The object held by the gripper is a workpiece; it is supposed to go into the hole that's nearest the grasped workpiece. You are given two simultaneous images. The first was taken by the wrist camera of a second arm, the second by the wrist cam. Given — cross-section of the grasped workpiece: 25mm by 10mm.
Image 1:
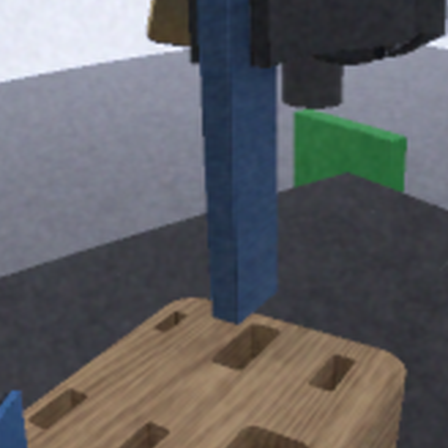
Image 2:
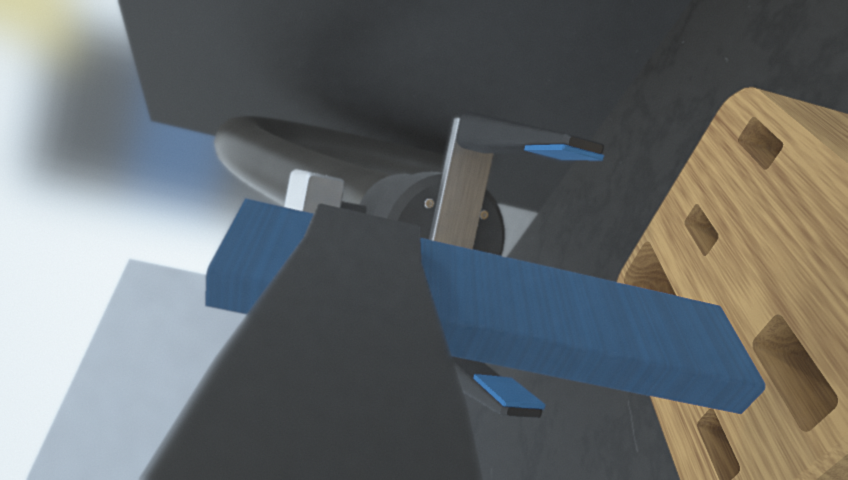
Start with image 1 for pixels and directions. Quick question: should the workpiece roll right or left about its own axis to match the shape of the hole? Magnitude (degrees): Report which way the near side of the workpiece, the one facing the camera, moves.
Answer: 0°

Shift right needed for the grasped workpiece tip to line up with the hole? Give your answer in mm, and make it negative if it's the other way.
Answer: 0

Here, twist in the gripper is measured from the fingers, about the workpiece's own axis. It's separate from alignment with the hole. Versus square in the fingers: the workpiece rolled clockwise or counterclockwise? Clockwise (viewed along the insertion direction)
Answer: Clockwise

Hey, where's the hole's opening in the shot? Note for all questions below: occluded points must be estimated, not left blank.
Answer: (246, 345)

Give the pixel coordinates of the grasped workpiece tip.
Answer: (245, 302)

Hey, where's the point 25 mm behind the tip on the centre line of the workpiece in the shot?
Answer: (244, 229)

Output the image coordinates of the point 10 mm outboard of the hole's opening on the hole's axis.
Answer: (246, 319)

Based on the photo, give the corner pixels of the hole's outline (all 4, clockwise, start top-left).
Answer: (208, 361), (252, 321), (283, 330), (240, 371)

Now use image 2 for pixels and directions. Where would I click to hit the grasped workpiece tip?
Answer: (728, 356)

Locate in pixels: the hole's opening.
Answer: (790, 369)

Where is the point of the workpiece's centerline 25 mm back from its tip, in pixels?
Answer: (626, 334)

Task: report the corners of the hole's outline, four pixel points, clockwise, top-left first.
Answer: (778, 310), (842, 402), (804, 436), (749, 343)

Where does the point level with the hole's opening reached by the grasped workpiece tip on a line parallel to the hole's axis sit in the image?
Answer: (790, 370)

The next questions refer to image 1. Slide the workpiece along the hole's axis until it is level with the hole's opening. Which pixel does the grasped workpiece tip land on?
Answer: (246, 345)

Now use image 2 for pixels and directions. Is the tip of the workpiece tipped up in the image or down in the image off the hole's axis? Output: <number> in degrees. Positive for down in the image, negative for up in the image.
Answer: 0
